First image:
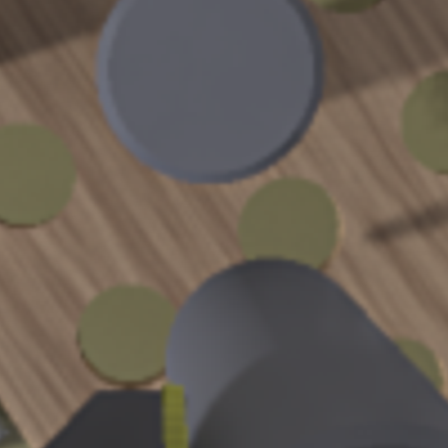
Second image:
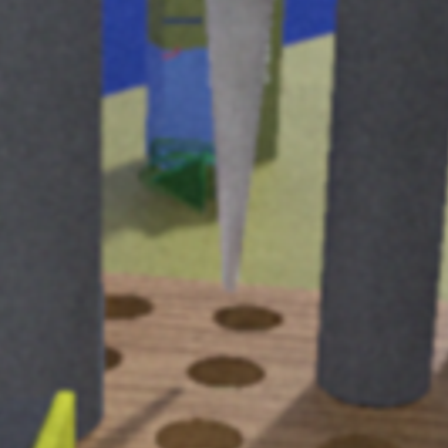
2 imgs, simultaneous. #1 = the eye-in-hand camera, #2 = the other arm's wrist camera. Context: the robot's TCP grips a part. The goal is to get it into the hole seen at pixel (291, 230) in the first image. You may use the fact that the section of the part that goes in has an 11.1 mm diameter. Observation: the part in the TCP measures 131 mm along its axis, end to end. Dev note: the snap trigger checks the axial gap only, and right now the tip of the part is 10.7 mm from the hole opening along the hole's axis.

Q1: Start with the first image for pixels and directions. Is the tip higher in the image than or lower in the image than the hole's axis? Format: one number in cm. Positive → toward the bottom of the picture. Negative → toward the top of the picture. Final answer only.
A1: 0.6

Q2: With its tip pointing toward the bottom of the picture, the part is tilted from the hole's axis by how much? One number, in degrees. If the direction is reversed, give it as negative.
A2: 0
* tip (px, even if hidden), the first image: (236, 290)
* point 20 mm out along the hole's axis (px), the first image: (306, 245)
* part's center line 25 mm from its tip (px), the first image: (250, 319)
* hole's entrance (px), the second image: (225, 372)
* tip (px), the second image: (230, 289)
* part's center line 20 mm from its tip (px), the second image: (234, 174)
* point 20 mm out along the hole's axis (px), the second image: (229, 256)
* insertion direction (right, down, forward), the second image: [-0.03, 0.94, 0.33]
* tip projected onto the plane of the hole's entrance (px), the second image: (228, 348)
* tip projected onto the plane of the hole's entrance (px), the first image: (232, 279)
